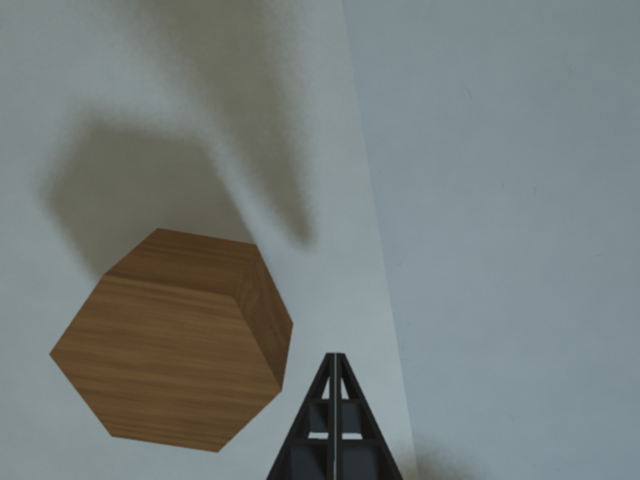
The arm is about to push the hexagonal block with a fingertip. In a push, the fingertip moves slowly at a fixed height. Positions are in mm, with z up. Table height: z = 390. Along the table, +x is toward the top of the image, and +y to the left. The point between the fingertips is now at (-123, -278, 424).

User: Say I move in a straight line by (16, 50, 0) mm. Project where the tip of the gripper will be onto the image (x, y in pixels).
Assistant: (199, 323)

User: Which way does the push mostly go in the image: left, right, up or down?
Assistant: left

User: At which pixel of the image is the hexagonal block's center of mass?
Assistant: (186, 337)

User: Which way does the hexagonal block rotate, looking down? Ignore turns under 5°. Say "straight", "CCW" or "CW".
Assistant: CCW

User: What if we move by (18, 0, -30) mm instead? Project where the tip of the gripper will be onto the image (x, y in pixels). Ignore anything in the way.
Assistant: (336, 279)

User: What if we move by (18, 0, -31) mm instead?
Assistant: (336, 279)

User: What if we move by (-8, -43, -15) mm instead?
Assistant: (440, 355)

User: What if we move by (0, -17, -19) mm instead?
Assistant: (377, 331)

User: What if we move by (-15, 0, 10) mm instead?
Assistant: (334, 412)

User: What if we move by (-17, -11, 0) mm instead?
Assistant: (361, 398)

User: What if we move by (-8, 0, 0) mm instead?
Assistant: (335, 378)
